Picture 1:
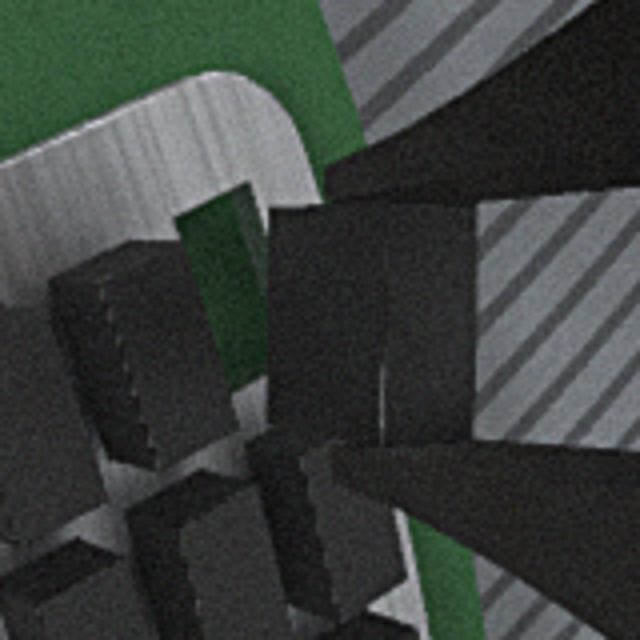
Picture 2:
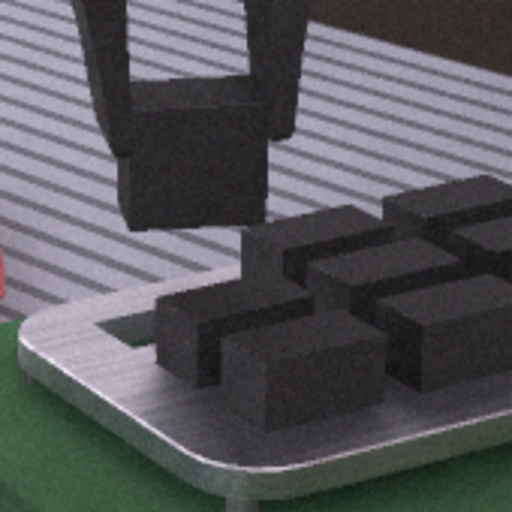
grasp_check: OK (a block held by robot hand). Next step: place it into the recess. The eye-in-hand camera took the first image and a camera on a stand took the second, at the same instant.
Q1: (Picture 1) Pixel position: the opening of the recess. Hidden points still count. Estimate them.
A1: x=240, y=287
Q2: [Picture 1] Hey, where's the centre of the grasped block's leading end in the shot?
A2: x=312, y=314
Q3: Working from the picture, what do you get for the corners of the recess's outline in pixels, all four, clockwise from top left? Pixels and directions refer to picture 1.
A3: x=172, y=217, x=249, y=179, x=303, y=354, x=229, y=396
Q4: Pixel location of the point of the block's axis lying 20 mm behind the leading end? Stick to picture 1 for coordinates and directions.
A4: x=418, y=323
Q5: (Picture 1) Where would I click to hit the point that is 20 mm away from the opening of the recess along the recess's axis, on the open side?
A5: x=337, y=292
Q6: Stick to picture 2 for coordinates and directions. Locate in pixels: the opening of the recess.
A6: x=171, y=322
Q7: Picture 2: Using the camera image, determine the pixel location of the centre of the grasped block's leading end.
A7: x=190, y=213
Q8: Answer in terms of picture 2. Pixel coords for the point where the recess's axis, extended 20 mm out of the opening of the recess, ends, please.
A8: x=171, y=214
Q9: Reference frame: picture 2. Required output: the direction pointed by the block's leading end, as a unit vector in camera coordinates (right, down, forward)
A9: [0.04, 0.93, 0.36]
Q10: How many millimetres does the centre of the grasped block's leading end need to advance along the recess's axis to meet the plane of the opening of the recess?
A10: 22 mm
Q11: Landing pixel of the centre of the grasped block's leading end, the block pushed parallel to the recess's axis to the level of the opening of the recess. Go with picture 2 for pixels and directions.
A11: x=190, y=333
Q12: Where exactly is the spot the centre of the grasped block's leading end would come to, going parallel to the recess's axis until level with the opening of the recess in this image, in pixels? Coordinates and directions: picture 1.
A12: x=205, y=307
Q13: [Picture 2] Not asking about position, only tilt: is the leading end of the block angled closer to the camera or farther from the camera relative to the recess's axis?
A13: farther
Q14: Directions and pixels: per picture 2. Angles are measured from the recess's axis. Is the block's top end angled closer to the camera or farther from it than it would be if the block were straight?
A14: It's angled closer to the camera.
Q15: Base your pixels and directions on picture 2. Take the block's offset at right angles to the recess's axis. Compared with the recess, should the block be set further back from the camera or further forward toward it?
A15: Further back
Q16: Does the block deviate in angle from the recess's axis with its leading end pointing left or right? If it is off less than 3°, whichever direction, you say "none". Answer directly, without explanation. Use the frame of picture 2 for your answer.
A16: none
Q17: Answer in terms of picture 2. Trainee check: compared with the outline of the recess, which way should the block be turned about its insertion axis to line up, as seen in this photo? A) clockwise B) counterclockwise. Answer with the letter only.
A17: B
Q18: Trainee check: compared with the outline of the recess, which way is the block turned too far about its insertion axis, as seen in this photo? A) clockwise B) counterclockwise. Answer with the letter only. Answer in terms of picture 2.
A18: A
